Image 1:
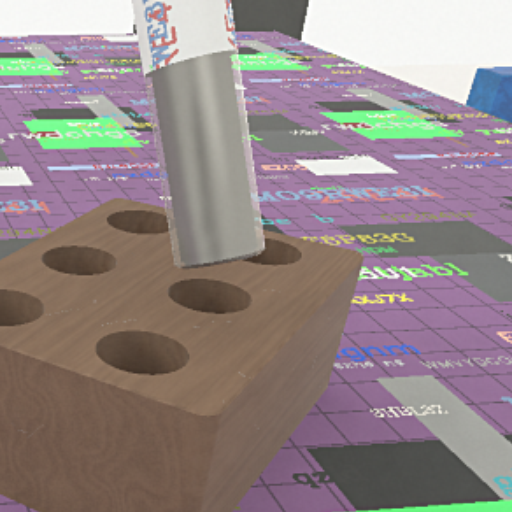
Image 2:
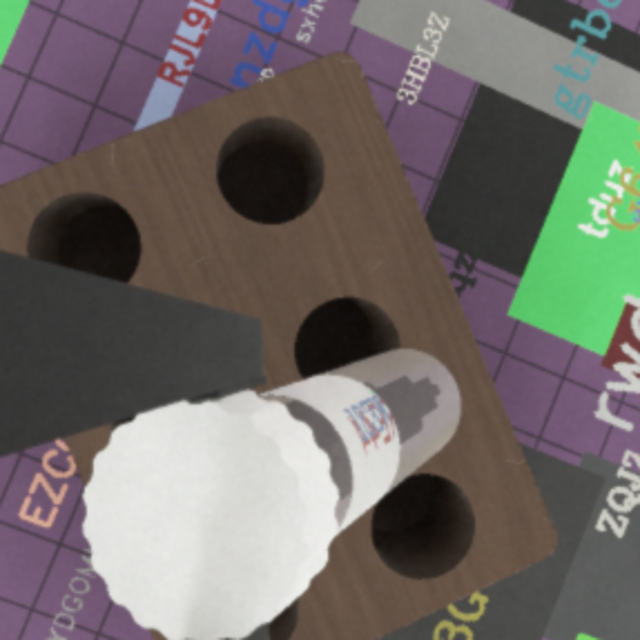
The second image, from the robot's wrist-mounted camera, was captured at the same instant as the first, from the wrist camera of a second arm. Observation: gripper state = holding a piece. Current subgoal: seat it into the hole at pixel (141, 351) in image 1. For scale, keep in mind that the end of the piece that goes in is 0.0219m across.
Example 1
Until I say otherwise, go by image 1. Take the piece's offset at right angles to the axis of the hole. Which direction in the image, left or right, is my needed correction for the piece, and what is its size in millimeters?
Left, 14.8 mm

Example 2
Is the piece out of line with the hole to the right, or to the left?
right

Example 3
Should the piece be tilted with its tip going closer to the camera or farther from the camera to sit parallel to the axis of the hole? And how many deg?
Farther, 16 deg

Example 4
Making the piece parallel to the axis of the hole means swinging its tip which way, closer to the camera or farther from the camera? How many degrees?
Farther, 16 deg

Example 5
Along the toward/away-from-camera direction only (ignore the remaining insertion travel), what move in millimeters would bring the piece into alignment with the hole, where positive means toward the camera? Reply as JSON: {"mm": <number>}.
{"mm": 24.6}

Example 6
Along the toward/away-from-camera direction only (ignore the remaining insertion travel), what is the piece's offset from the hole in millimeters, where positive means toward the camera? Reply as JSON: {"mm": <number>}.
{"mm": -24.6}
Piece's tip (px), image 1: (219, 260)
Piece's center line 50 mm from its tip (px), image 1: (188, 54)
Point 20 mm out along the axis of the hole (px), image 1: (153, 275)
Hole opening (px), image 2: (423, 526)
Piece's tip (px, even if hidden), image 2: (407, 403)
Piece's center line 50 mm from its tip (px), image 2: (325, 448)
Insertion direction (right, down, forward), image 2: [-0.14, 0.00, 0.99]
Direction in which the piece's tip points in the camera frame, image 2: [0.27, -0.02, 0.96]
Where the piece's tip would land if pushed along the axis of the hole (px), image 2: (394, 394)
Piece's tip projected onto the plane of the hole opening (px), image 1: (209, 316)

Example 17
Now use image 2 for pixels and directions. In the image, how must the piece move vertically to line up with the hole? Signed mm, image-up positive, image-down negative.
-28.0 mm

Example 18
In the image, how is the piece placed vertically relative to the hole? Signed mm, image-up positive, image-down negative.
+28.0 mm
